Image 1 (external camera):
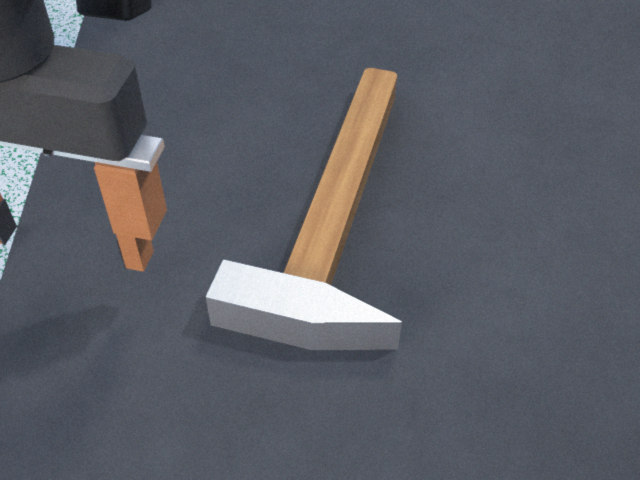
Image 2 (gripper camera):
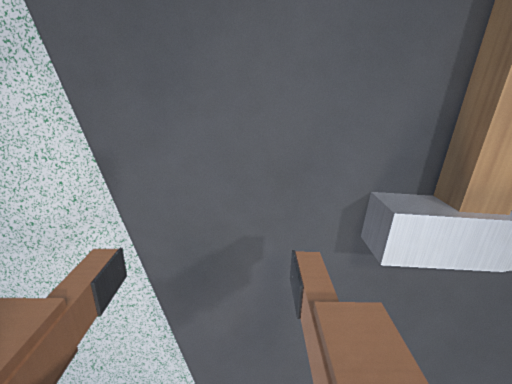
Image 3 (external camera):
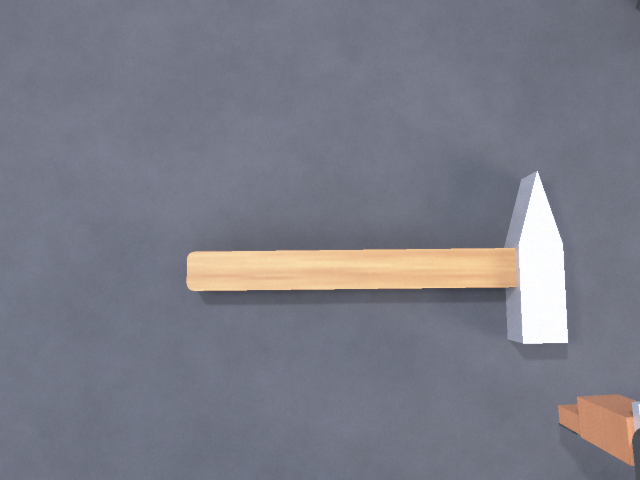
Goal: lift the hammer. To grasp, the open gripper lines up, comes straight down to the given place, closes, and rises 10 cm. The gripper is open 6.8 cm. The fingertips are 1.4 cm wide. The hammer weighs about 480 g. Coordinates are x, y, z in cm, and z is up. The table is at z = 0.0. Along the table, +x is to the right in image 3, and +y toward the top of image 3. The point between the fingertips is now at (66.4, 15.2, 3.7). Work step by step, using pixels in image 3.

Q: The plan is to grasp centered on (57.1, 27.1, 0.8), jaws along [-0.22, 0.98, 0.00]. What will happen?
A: Open fingertips: (386, 220) and (411, 327)
Their height above the table: 0.8 cm
Way in: clear.
The fingers overlap it by 1.2 cm from their tips.
Width at the pads: 2.6 cm
Once gripped, the pads press on it about 10° from head-on.
Weight: about 480 g
Center of mass: (512, 273), 7.0 cm horizontally from the middle of where it's gripped
That's more twist than the pads can resist.
Answer: It swings in the fingers, since they grip too far from its center of mass.
